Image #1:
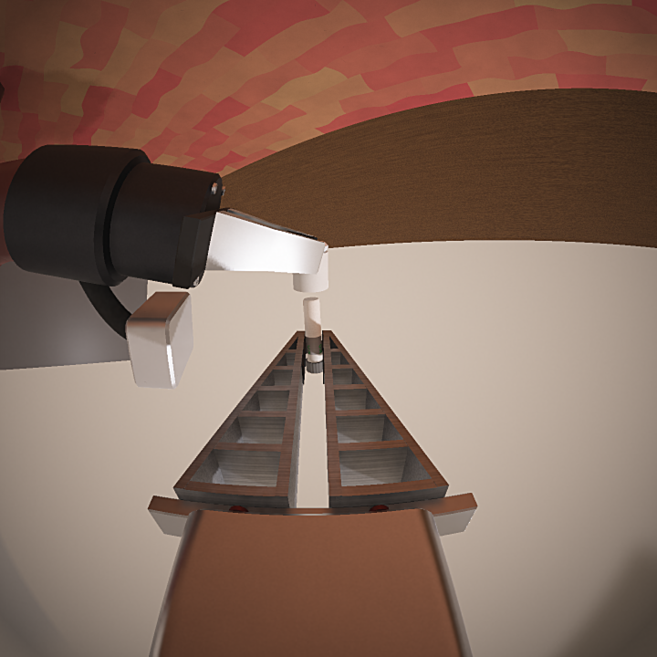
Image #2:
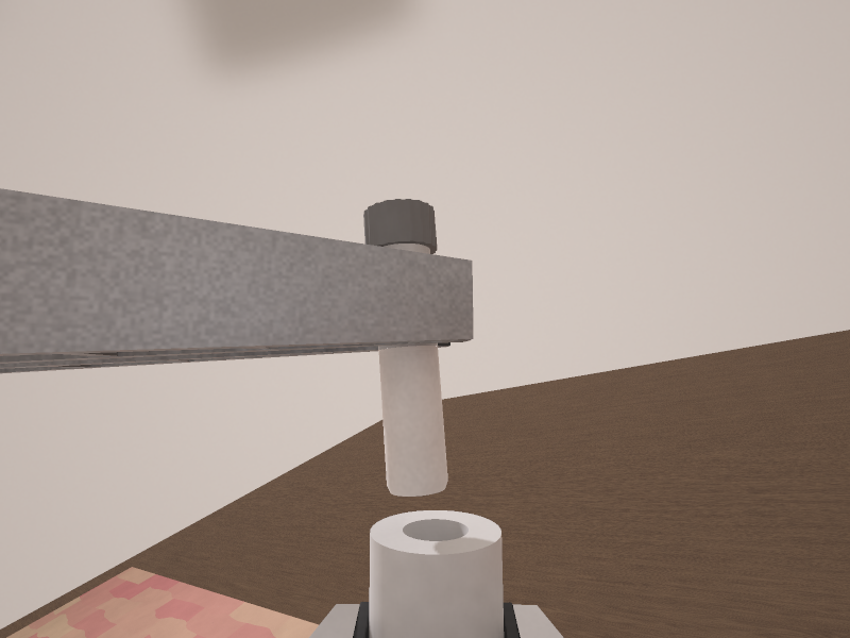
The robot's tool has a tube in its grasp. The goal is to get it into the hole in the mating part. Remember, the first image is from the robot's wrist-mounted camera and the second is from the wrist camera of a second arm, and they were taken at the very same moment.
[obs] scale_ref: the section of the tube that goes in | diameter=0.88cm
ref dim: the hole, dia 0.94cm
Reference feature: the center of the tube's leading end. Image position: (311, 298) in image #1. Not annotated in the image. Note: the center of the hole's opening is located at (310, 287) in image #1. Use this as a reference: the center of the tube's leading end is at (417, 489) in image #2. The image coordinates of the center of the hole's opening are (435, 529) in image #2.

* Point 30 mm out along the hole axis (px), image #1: (312, 339)
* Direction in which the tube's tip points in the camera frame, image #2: [0.07, 0.99, -0.14]
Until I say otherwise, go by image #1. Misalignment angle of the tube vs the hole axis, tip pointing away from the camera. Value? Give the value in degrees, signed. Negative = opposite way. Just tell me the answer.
4
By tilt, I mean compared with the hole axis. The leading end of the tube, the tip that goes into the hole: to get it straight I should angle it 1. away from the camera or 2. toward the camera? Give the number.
2
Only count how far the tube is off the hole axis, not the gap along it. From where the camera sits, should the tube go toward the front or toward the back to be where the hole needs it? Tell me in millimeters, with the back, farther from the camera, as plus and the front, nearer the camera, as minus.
+3 mm
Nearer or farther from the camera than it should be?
nearer
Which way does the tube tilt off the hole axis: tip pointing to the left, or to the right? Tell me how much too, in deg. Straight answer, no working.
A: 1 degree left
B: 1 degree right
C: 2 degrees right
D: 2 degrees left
D
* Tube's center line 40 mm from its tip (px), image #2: (399, 220)
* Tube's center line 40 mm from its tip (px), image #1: (315, 367)
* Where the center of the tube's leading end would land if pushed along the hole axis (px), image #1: (310, 288)
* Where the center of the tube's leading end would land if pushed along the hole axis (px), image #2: (418, 530)
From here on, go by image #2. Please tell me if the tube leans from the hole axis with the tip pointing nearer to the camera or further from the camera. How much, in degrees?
Nearer, 1 degree
